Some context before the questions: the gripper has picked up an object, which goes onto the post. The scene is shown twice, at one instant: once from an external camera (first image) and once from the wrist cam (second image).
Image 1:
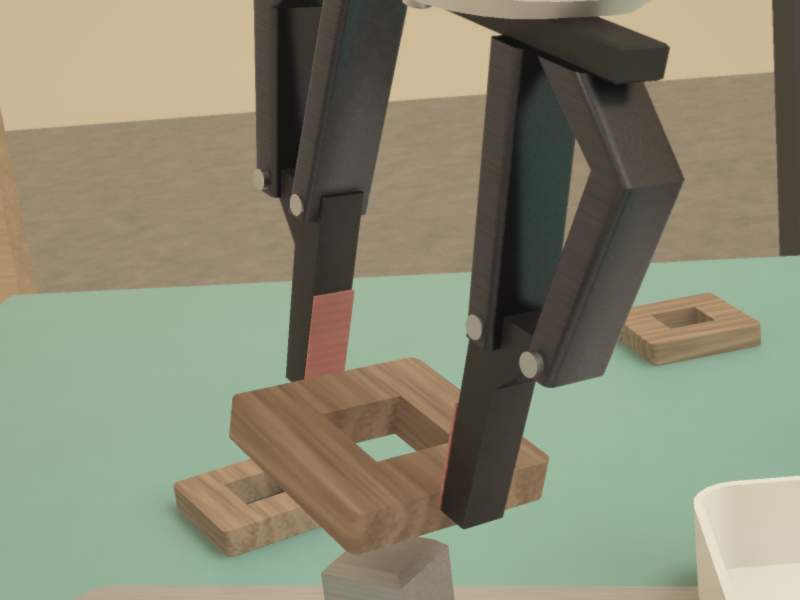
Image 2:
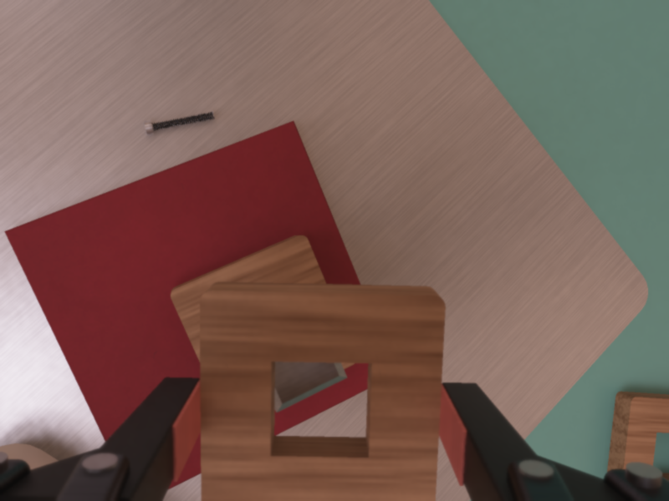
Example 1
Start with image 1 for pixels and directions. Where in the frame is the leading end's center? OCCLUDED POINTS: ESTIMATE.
x=383, y=466

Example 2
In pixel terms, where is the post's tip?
x=384, y=550

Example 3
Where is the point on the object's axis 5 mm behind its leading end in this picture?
x=386, y=445

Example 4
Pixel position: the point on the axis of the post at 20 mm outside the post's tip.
x=373, y=463

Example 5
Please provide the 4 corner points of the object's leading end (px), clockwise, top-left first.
x=224, y=434, x=409, y=391, x=546, y=498, x=351, y=557

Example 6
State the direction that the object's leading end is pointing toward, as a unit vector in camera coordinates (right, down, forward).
[-0.13, 0.90, 0.41]

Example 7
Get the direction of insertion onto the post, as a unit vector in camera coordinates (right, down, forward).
[0.11, 0.95, 0.31]

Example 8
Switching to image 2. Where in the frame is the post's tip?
x=298, y=361

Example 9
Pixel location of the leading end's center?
x=321, y=392

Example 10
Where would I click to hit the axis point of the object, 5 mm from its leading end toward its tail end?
x=320, y=401

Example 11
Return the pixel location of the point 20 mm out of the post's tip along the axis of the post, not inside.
x=316, y=380

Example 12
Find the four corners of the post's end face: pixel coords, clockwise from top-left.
x=256, y=346, x=315, y=319, x=339, y=375, x=282, y=404

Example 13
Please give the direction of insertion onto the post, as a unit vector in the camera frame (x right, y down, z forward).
[-0.25, -0.02, 0.97]

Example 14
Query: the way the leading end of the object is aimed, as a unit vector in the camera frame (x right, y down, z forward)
[-0.01, -0.14, 0.99]

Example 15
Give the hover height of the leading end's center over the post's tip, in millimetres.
18 mm

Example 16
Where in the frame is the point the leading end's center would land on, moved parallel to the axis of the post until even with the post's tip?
x=304, y=374

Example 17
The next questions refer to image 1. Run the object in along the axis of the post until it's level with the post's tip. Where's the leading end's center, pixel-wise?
x=393, y=542

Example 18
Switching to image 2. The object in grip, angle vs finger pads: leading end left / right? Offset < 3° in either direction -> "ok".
ok

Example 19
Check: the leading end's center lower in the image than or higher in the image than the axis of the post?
lower

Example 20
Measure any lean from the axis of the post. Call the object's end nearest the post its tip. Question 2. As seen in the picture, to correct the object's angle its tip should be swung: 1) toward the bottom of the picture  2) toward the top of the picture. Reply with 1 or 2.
1

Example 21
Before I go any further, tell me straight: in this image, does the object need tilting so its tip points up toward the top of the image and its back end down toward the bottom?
No

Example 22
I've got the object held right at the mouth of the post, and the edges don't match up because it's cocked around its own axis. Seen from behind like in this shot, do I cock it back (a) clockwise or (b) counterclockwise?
b

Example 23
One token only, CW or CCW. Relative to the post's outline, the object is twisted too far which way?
CW

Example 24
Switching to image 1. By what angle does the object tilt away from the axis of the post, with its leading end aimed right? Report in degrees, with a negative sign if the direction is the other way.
-13

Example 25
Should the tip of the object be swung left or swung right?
It should be swung right.
